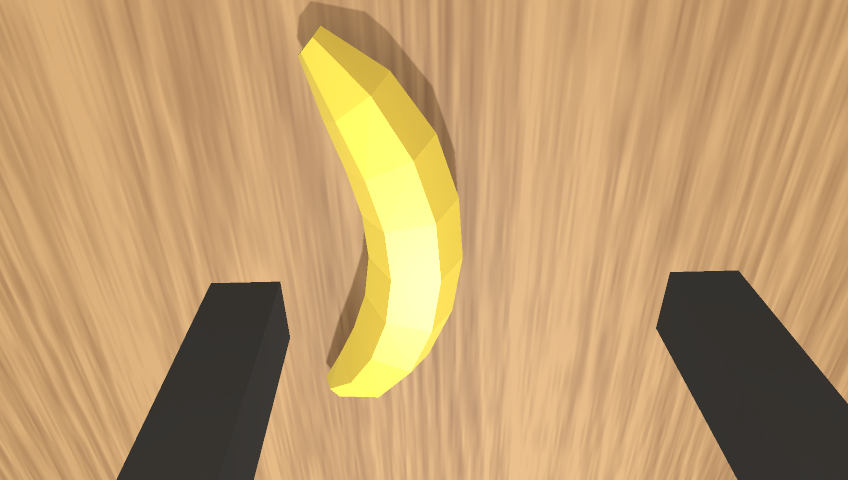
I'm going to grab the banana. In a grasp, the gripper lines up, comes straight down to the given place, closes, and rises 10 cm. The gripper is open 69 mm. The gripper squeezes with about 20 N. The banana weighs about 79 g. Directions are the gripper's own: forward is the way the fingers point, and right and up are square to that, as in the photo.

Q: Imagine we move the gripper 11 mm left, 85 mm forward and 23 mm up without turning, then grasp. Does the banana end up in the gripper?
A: No
